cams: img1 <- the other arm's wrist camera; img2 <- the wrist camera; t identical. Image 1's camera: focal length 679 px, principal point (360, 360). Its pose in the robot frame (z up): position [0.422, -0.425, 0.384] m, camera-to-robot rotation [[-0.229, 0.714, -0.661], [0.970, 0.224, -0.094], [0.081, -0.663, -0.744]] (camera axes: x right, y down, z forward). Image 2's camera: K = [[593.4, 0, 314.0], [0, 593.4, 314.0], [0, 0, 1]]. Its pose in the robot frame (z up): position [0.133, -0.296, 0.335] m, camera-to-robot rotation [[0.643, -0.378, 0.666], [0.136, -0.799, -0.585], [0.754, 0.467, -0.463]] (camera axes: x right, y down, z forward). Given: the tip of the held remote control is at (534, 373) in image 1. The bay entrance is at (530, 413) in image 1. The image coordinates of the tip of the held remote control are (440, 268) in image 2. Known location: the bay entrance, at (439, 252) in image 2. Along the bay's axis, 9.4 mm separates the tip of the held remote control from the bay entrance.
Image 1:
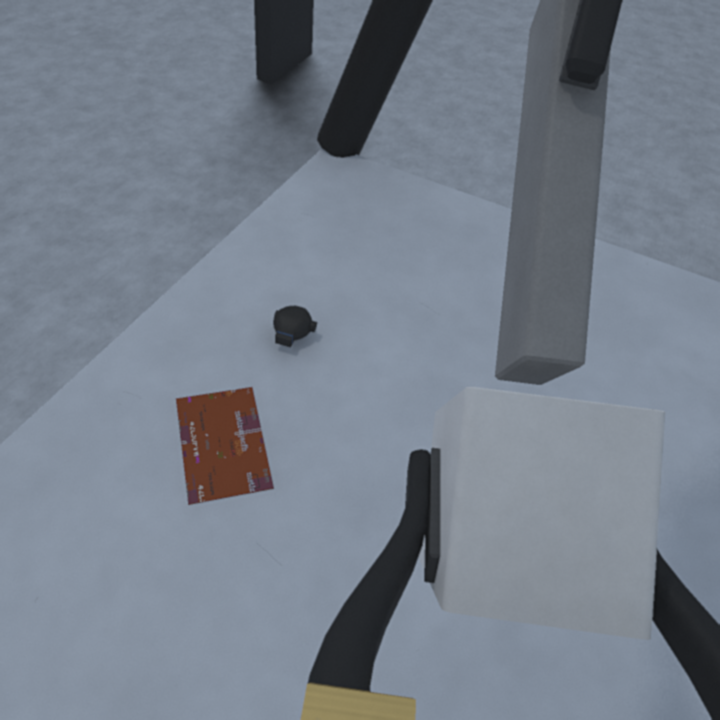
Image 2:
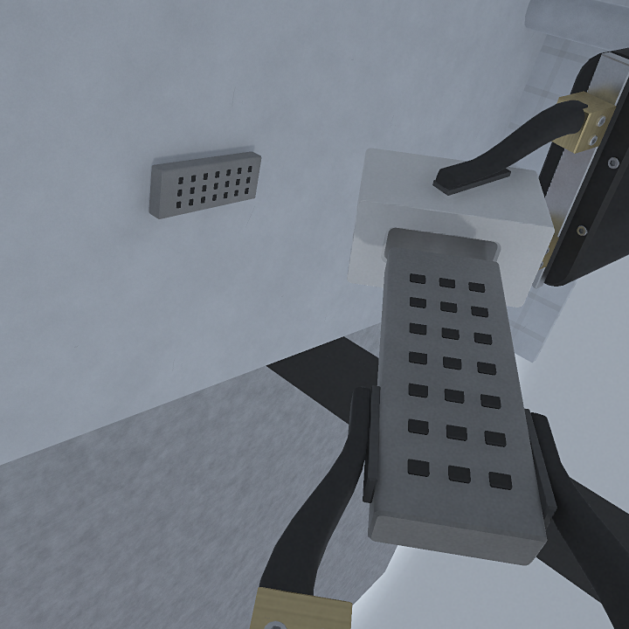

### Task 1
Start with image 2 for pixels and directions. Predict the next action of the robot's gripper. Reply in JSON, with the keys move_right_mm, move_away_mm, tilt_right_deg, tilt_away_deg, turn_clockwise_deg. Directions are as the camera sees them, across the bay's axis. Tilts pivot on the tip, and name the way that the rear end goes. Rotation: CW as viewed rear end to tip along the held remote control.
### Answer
{"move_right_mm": 0.0, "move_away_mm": 0.0, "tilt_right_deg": 0, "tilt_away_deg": 0, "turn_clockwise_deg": 0}
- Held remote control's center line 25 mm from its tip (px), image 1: (543, 273)
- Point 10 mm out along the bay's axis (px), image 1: (534, 371)
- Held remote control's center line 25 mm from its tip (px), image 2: (443, 315)
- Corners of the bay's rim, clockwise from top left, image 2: (389, 228), (499, 244), (488, 276), (382, 260)
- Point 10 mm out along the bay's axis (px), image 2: (440, 269)
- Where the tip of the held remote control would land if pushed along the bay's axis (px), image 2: (439, 252)
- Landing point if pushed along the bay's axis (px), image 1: (530, 413)
